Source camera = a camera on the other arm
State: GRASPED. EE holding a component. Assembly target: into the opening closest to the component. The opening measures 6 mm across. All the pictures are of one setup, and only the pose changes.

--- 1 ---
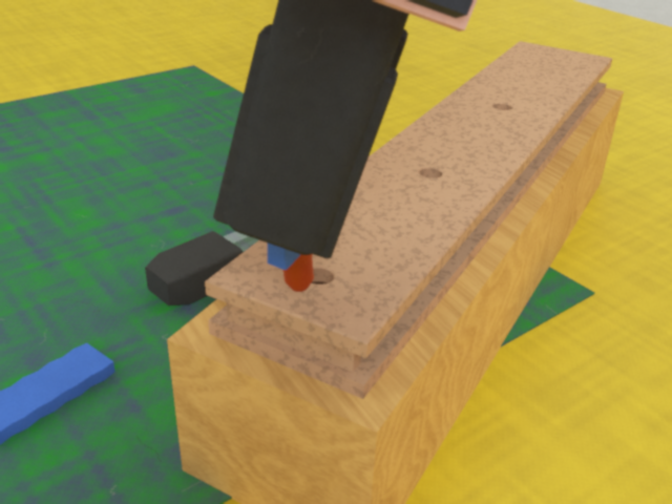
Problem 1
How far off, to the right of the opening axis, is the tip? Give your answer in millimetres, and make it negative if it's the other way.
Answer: -4
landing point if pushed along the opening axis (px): (299, 297)

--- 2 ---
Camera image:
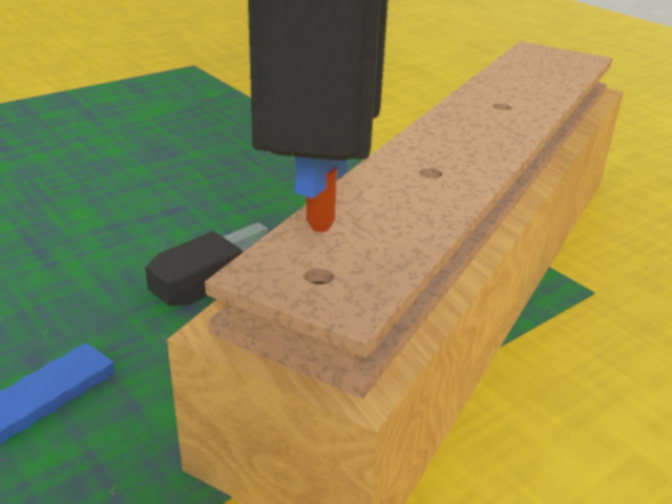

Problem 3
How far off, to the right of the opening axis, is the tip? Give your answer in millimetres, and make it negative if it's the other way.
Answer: 0
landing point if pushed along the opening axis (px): (319, 275)

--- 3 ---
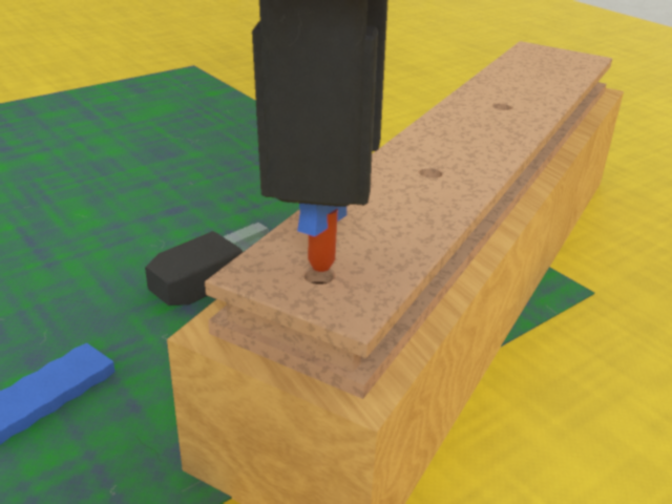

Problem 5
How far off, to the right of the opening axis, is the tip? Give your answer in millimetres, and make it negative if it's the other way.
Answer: 0
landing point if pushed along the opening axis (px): (321, 269)

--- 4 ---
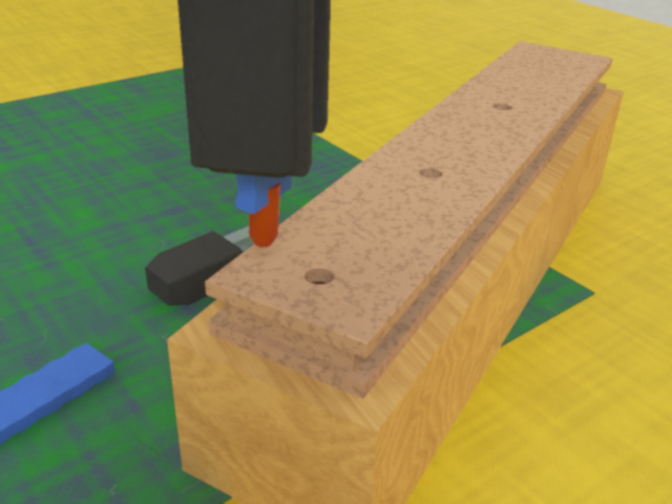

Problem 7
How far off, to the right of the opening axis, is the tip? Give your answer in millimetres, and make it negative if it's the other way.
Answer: -11
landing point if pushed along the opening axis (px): (264, 280)

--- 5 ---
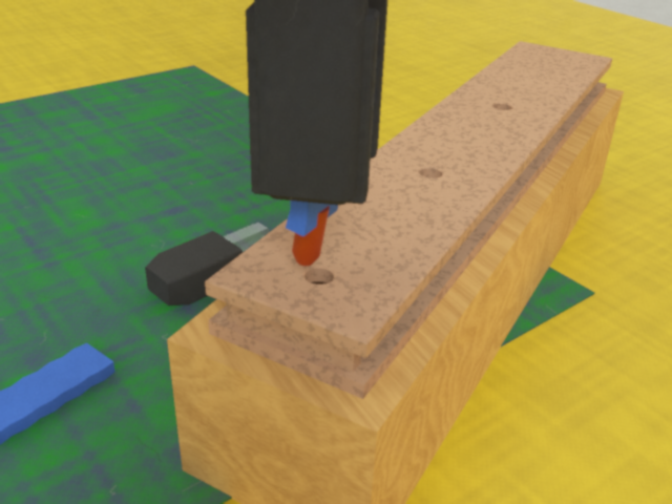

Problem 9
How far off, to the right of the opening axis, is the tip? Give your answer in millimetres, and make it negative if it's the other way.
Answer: -3
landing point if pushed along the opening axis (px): (304, 277)

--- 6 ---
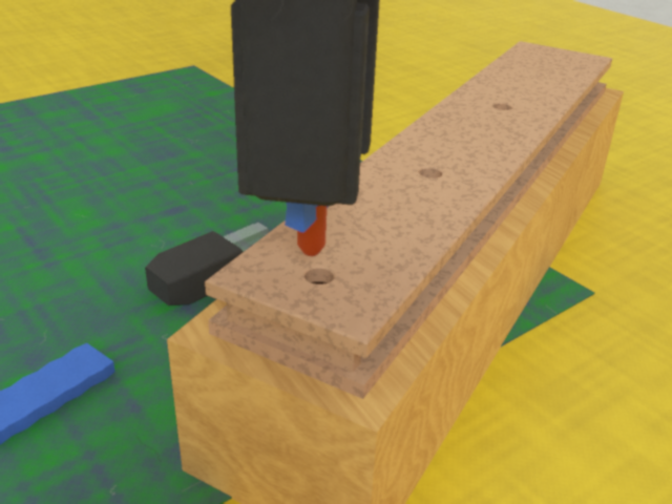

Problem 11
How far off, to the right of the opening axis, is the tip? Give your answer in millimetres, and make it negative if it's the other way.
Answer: -2
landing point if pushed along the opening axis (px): (310, 274)

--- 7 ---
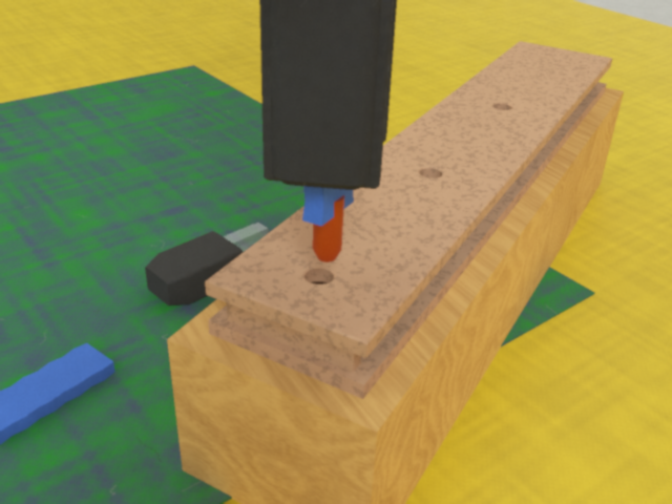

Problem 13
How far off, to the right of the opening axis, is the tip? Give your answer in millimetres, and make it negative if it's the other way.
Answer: +1
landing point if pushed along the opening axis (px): (325, 285)

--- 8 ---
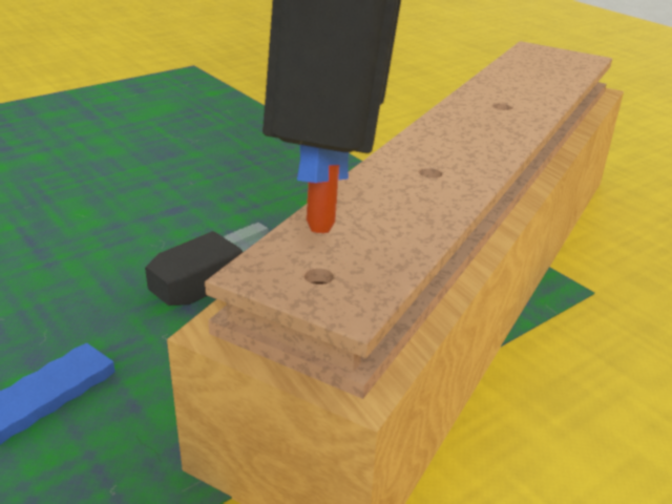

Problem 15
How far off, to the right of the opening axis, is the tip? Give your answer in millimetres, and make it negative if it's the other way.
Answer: 0
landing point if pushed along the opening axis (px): (318, 278)
